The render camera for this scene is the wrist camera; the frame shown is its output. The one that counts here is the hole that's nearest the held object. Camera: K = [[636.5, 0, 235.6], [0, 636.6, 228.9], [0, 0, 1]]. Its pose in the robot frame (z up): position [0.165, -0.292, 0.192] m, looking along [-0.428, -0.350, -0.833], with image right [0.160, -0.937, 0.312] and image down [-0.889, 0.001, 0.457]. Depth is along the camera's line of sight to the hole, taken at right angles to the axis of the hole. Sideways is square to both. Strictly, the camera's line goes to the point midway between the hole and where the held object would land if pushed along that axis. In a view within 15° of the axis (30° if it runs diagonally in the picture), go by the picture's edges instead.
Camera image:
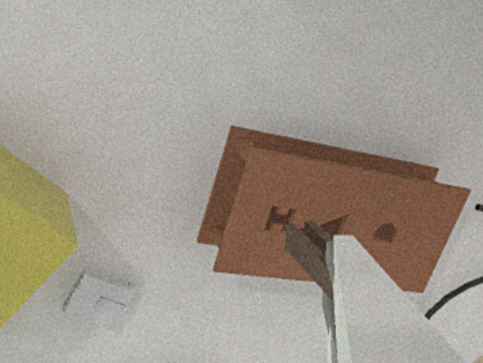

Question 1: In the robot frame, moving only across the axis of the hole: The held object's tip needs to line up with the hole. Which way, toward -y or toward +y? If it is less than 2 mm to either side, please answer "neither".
neither
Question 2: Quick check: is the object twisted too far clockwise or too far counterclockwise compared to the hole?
counterclockwise
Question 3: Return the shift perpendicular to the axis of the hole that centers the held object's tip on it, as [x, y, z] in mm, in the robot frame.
[-1.3, 0.7, 0.0]
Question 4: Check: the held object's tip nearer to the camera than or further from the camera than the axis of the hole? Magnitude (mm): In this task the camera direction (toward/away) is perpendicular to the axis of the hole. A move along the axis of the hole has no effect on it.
0 mm
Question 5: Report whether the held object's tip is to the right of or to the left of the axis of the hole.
right
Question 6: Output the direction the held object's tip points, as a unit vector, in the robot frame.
[-0.02, 0.05, -1.00]
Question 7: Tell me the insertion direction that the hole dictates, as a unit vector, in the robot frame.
[0.00, 0.00, -1.00]
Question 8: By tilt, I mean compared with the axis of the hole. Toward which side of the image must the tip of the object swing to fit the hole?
Right
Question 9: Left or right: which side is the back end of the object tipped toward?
Right
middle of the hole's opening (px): [280, 219]
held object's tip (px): [297, 233]
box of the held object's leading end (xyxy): [285, 221, 308, 245]
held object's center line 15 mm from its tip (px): [320, 256]
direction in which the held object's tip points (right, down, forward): [-0.36, -0.44, 0.82]
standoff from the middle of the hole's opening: 12 mm
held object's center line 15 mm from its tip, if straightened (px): [317, 257]
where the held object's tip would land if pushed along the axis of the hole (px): [282, 216]
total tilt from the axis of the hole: 3°
